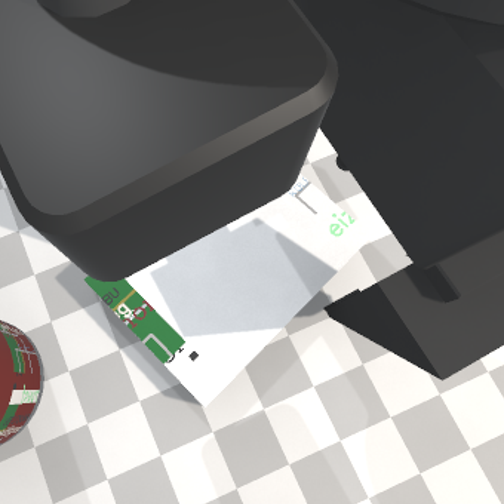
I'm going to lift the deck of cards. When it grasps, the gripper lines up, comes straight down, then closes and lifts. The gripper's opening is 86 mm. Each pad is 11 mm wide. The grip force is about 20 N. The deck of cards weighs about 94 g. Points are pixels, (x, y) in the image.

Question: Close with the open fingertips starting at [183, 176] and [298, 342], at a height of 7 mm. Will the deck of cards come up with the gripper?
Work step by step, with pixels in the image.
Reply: Way in: clear.
The fingers overlap it by 12 mm from their tips.
Width at the pads: 69 mm
Once gripped, the pads press on it about 10° from head-on.
Weight: about 94 g
Center of mass: [226, 264], 7 mm horizontally from the middle of where it's gripped
The pads can hold that.
Answer: Yes.
